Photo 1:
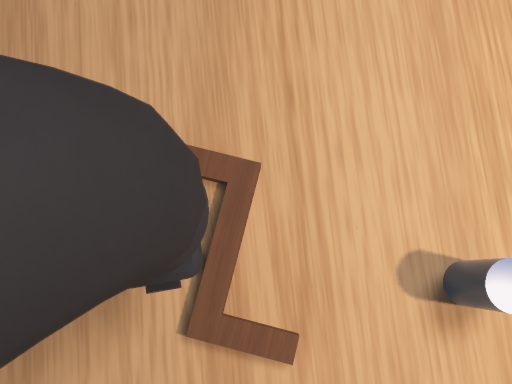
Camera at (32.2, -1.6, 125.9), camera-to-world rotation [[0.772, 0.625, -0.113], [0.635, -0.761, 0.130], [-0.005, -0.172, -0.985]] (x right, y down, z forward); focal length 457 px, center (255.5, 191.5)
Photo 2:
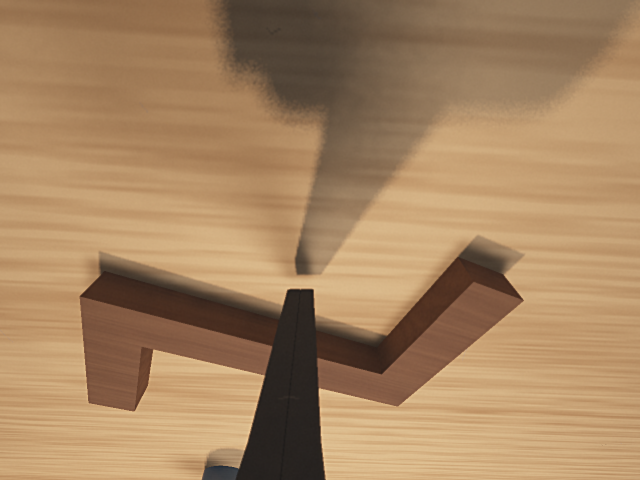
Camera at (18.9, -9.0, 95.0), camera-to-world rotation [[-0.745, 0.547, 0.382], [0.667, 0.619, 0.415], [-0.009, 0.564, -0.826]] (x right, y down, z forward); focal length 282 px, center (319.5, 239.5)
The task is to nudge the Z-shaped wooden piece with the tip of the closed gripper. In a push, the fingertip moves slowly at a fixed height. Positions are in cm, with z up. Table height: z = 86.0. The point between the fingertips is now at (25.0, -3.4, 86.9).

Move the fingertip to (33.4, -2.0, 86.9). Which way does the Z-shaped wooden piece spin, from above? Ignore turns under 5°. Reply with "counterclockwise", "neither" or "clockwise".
counterclockwise
